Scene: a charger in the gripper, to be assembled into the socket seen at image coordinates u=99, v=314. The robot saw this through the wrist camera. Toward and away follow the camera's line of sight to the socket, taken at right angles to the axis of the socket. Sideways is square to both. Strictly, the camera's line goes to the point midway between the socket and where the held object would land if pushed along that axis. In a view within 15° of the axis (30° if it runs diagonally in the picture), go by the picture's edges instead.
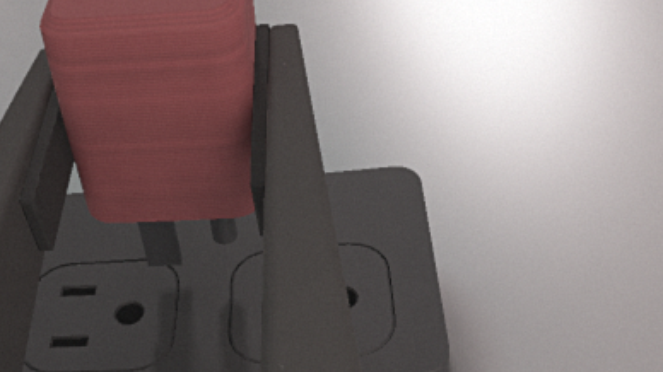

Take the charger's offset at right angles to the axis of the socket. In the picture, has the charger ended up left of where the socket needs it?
No
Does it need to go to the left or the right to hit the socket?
left
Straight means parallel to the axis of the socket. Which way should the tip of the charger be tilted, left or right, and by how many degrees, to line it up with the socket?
Right, 2 degrees
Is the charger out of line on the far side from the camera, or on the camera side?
On the far side from the camera, 5.3 mm.
